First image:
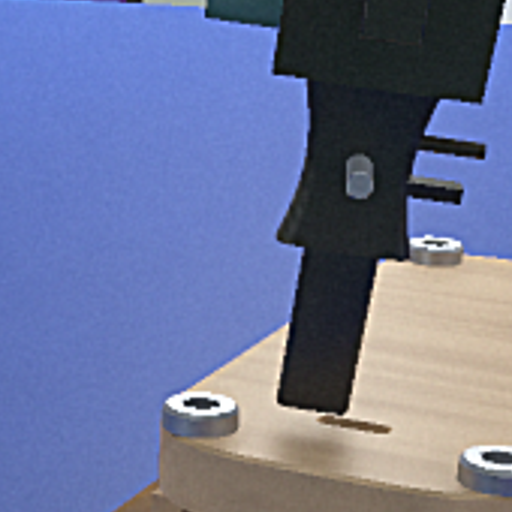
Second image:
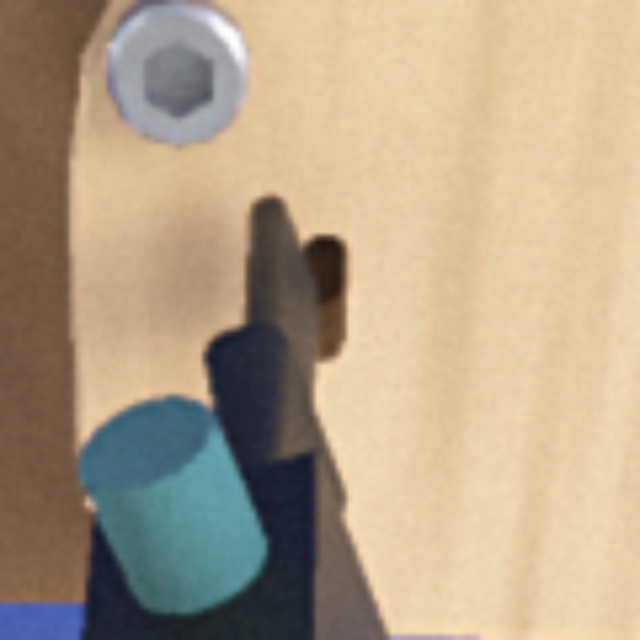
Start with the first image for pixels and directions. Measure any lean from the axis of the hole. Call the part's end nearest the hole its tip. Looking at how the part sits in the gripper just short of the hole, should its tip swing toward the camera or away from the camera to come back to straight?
Its tip should swing 3° toward the camera.
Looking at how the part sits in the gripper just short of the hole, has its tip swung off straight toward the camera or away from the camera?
Its tip has swung 3° away from the camera.
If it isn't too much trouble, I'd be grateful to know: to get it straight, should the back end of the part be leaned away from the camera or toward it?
Away
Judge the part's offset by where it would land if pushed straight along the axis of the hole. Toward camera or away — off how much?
1 mm toward the camera.
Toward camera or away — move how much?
1 mm away from the camera.
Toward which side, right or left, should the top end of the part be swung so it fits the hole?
left
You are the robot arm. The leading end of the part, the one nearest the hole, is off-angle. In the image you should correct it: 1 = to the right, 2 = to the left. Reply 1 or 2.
1
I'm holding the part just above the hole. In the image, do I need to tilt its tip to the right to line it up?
Yes
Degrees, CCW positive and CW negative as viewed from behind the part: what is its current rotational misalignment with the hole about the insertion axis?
20°
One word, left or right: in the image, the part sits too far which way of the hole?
left
